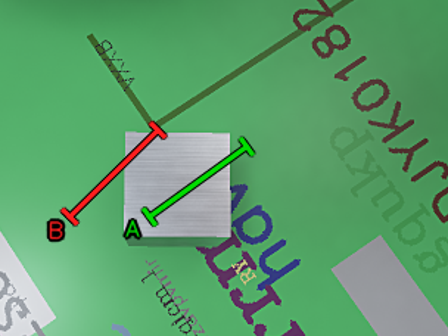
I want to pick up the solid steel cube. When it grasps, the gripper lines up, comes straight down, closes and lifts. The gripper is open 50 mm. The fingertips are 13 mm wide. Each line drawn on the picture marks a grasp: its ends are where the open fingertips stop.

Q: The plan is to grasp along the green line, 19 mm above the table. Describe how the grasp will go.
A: A finger hits the solid steel cube on the way in.
